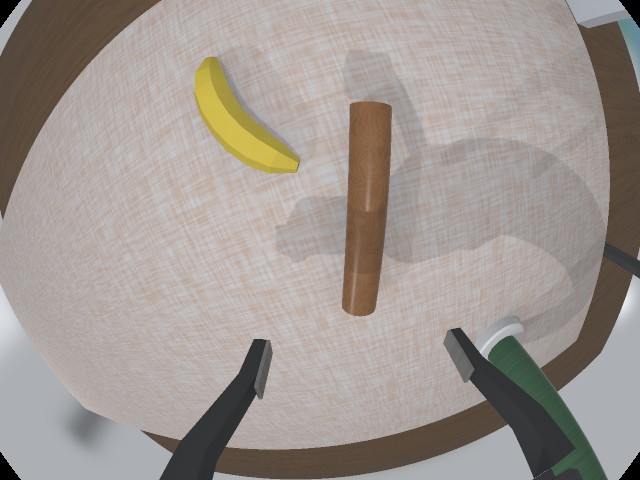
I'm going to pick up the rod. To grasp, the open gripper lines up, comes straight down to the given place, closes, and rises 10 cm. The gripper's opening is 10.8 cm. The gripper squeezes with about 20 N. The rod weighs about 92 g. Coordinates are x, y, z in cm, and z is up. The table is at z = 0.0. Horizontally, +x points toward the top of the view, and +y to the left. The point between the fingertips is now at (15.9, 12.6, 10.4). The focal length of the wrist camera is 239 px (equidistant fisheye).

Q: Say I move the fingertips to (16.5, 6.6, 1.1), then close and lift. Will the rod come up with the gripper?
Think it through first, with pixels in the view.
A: Open fingertips: (355, 269) and (458, 264)
Their height above the table: 1.1 cm
Way in: a finger hits the rod at (357, 285).
Answer: No.
